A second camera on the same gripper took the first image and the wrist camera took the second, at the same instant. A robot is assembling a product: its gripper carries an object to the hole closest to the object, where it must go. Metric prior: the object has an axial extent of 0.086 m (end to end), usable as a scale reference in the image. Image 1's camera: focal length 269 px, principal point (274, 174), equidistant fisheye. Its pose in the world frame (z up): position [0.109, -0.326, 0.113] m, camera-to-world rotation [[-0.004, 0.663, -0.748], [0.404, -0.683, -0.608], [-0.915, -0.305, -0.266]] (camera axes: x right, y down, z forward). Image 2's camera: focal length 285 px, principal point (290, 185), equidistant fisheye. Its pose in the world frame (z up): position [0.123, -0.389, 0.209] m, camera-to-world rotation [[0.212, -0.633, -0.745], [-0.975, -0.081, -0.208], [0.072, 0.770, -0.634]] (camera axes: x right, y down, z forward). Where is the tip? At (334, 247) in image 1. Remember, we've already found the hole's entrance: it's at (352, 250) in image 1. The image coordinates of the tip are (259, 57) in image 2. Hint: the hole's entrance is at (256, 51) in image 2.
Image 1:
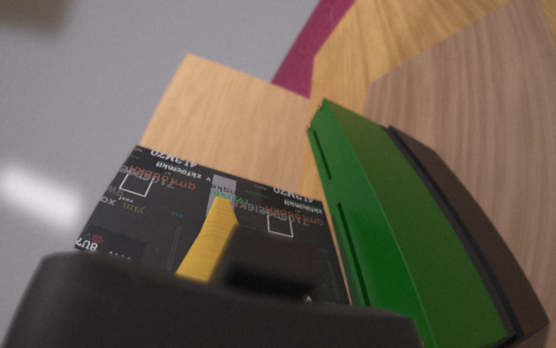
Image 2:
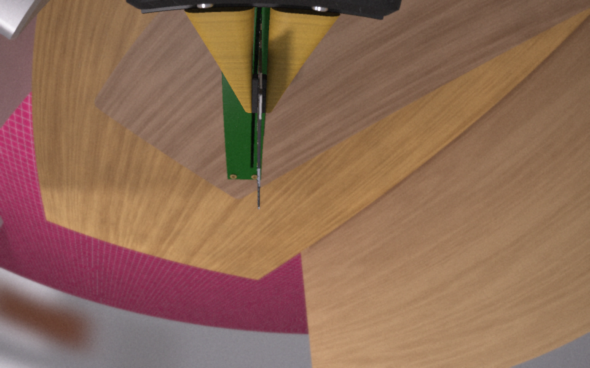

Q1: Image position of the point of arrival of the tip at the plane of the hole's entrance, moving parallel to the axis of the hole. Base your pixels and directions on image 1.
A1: (348, 250)

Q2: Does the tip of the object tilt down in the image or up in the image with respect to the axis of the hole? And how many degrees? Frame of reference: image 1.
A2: up, 1°

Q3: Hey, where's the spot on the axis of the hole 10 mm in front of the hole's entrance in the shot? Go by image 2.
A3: (256, 57)

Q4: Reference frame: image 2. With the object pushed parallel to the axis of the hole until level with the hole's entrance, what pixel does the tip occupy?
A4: (259, 53)

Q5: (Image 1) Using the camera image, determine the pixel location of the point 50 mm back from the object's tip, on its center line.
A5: (208, 216)

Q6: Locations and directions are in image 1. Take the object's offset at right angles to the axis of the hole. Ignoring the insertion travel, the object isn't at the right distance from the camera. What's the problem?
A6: It's too far from the camera.

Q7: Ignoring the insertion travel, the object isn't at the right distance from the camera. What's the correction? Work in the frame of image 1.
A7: Bring it closer to the camera.

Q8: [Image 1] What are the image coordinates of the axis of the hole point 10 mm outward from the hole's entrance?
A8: (331, 245)

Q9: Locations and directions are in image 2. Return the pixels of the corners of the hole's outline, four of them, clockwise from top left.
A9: (257, 7), (262, 7), (256, 90), (252, 89)

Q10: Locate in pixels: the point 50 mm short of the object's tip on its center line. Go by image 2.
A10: (258, 104)

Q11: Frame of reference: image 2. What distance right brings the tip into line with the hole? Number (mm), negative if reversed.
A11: -1.7

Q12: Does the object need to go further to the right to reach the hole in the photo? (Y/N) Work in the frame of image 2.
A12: N
